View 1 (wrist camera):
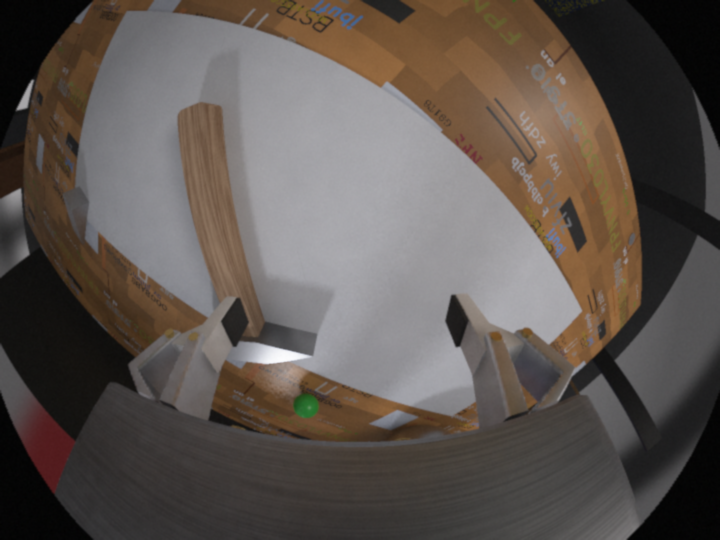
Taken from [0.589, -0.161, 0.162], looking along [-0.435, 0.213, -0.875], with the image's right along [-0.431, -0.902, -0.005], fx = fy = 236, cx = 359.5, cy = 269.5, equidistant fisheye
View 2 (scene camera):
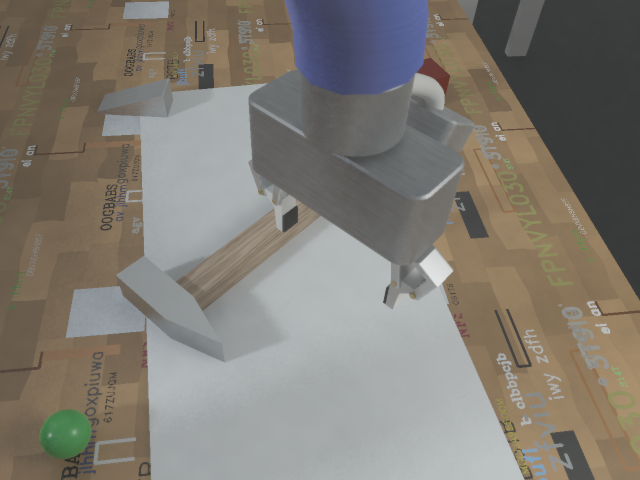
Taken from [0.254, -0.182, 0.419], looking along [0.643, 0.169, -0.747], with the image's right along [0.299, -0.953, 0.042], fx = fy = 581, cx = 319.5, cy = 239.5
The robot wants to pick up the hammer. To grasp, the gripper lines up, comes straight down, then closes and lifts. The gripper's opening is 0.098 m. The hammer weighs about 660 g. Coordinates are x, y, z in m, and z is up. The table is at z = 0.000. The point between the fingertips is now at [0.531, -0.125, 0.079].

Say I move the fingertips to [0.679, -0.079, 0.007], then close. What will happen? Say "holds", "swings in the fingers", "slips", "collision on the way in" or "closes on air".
swings in the fingers

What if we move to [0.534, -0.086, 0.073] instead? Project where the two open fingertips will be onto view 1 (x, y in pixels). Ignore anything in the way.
[204, 318] and [369, 324]

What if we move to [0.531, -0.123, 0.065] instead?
[253, 294] and [437, 292]

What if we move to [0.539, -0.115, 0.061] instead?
[236, 285] and [415, 283]

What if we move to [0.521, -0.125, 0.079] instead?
[257, 325] and [452, 322]
